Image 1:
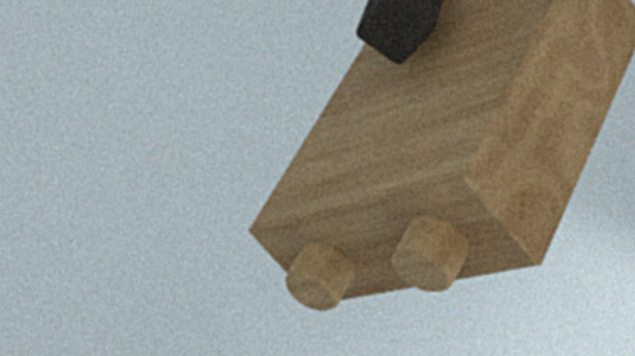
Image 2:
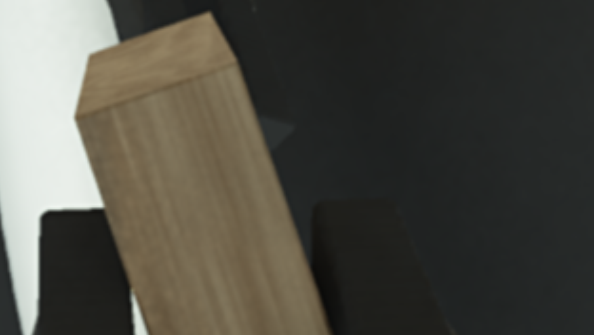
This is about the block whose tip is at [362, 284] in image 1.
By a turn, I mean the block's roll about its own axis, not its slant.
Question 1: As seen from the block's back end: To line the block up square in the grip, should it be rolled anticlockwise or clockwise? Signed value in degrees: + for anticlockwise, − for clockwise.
-17

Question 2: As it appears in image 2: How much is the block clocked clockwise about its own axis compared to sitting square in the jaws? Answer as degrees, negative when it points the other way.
-17
